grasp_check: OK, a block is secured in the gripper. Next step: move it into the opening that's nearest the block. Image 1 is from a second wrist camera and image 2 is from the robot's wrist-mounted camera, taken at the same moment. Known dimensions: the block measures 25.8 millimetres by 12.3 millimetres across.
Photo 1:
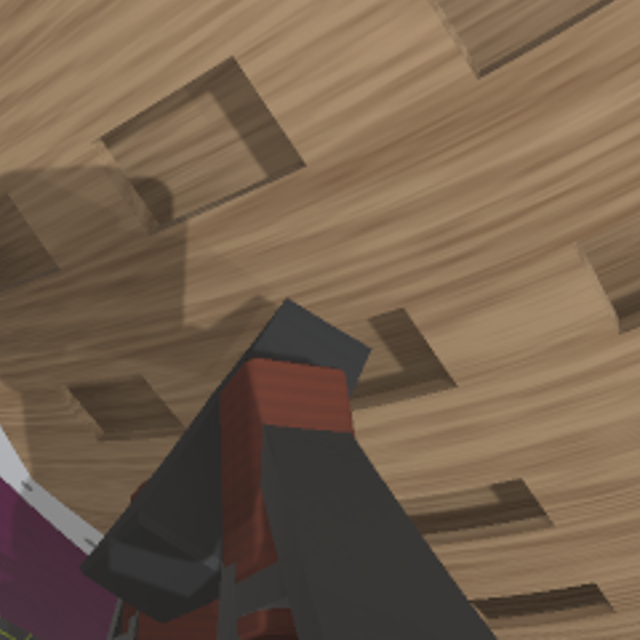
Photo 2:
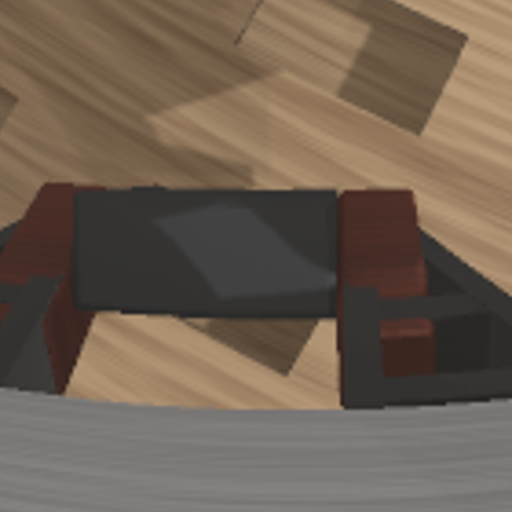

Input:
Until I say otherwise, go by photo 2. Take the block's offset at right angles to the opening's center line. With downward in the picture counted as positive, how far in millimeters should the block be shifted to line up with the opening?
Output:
+8.1 mm
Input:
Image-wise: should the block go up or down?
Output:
Down
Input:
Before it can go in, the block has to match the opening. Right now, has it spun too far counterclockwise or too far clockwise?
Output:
counterclockwise
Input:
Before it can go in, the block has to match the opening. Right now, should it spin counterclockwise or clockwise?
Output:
clockwise
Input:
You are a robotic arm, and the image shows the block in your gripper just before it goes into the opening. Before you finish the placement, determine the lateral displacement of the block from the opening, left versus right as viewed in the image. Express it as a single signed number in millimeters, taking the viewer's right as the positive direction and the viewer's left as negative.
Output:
+4.1 mm
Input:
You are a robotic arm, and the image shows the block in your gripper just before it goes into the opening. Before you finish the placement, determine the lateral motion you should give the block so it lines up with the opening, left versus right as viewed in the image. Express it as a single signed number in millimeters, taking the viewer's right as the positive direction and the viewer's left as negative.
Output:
-4.1 mm
